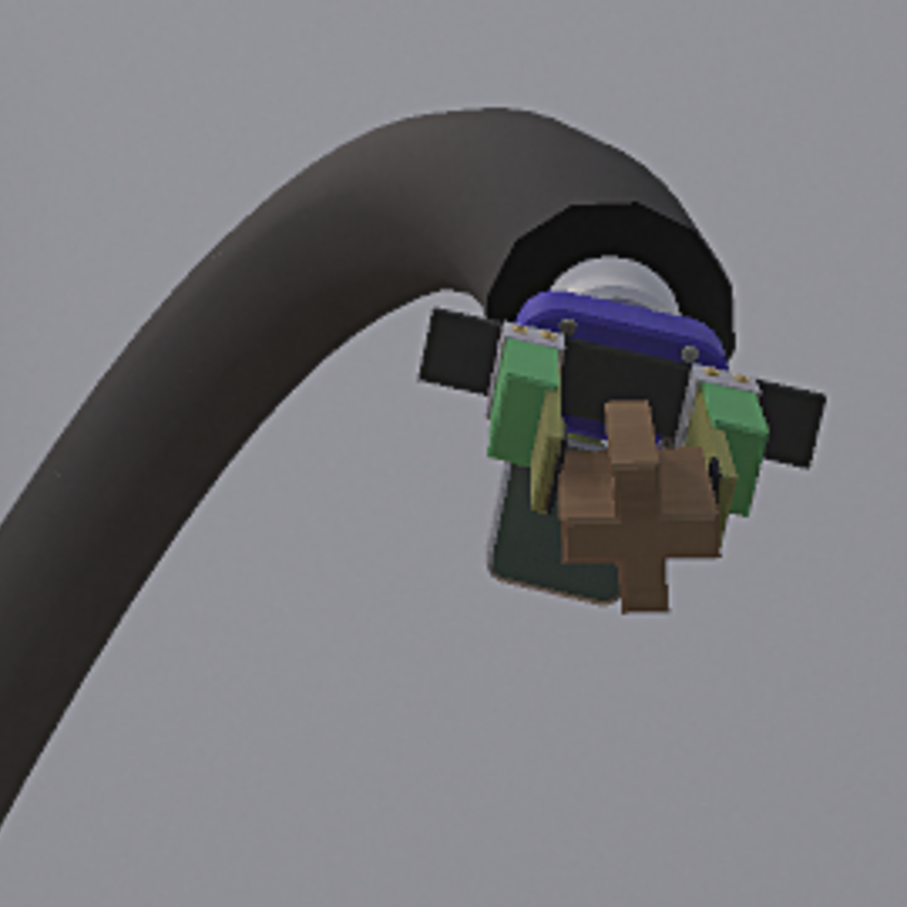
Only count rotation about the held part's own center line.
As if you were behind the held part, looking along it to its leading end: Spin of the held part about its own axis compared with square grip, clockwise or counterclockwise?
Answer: Clockwise
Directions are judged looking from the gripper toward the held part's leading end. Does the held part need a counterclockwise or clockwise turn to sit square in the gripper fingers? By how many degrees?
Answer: Counterclockwise, 16°
